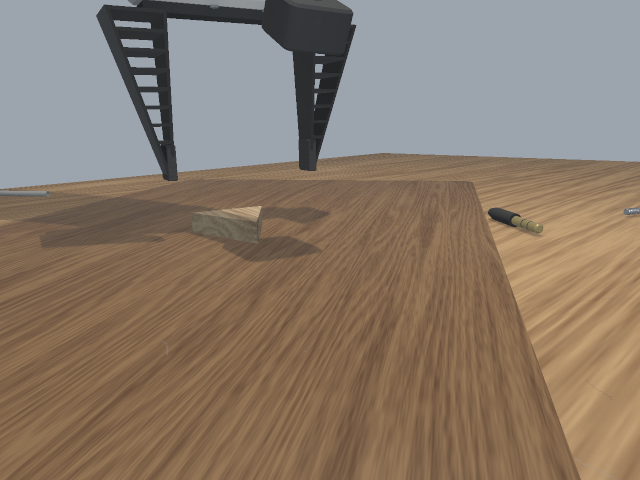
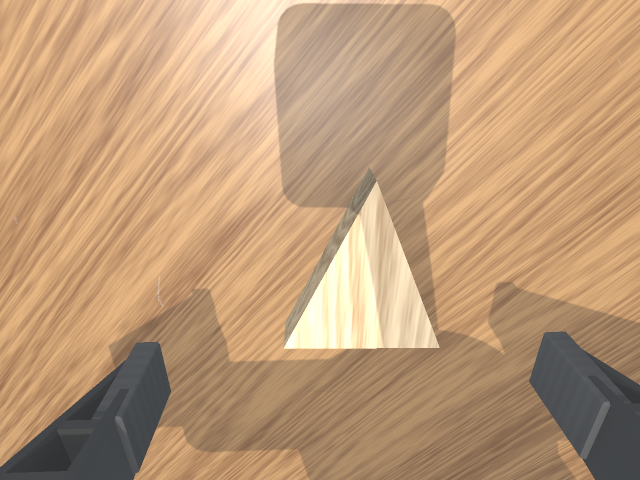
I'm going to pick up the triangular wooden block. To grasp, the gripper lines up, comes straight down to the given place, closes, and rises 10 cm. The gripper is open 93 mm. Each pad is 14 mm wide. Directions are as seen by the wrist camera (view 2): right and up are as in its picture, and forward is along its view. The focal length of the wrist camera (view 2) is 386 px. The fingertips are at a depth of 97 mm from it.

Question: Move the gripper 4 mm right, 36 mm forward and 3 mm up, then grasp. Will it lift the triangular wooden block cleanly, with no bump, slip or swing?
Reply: Yes
